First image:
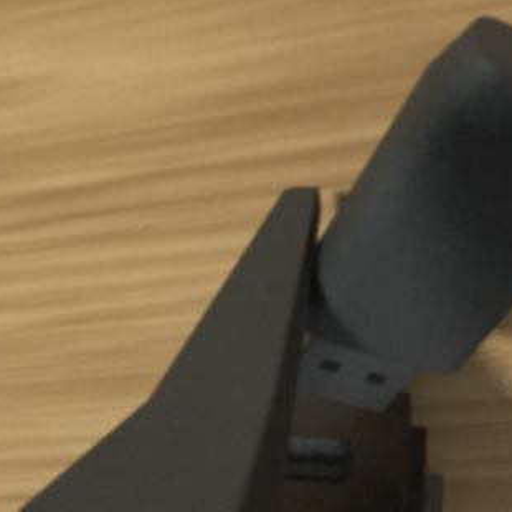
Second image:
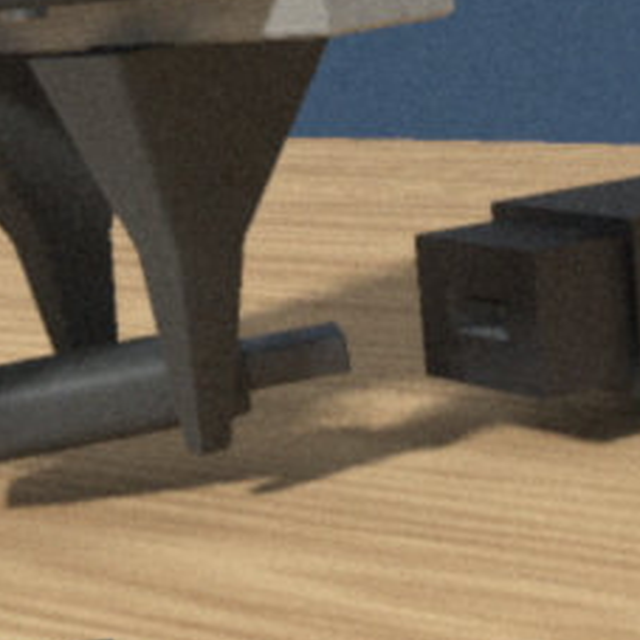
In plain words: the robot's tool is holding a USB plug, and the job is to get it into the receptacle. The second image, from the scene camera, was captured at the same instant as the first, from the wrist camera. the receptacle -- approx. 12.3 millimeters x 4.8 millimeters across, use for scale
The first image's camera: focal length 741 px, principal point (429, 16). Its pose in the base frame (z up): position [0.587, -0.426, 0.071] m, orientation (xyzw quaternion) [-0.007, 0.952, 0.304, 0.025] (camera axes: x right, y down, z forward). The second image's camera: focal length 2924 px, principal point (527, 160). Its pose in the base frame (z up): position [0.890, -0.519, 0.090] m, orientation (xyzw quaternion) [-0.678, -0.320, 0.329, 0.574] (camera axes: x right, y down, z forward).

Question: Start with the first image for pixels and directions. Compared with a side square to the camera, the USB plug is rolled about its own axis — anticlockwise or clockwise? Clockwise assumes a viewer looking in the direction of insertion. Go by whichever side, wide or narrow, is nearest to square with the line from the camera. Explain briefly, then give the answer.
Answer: Across its tip, its midline runs from (282, 367) to (382, 394)
Square to the camera, that would run from (292, 345) to (375, 418)
So it's rolled about 28° anticlockwise
Final answer: Anticlockwise
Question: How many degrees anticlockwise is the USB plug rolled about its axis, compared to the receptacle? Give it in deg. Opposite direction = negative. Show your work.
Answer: Across its tip, its midline runs from (282, 367) to (382, 394)
Matched to the receptacle, that would run from (283, 364) to (382, 397)
So it's rolled about 3° anticlockwise
Final answer: 3
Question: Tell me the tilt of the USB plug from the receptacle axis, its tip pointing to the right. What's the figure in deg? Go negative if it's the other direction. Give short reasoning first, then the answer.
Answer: Tip at (333, 381)
30 mm back along its center line: (462, 207)
If it were straight, that would be at (307, 200)
The difference has a component of 151.5 px to the right
At about 11.07 px/mm, that's 151.5 / 11.07 = 13.7 mm
Its back end leans asin(13.7 / 30) = 27° that way, so its tip points to the left
Final answer: -27
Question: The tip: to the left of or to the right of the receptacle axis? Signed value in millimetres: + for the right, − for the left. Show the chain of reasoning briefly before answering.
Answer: Tip at (333, 381), receptacle at (303, 459)
Gap along the axis ≈ 15.9 mm
Pushed straight in, it lands at (343, 449)
Its miss has a component of 42.0 px to the right
Scale that way ≈ 8.44 px/mm
Offset = 42.0 / 8.44 = 5.0 mm
Final answer: 5.0
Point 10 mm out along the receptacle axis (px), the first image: (294, 418)
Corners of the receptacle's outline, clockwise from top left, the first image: (258, 436), (355, 441), (350, 483), (248, 477)
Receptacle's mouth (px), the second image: (477, 315)
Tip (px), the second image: (344, 345)
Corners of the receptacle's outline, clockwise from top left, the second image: (447, 291), (505, 300), (508, 340), (450, 329)
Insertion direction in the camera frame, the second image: [0.81, -0.14, 0.57]
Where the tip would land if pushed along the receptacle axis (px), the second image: (456, 322)
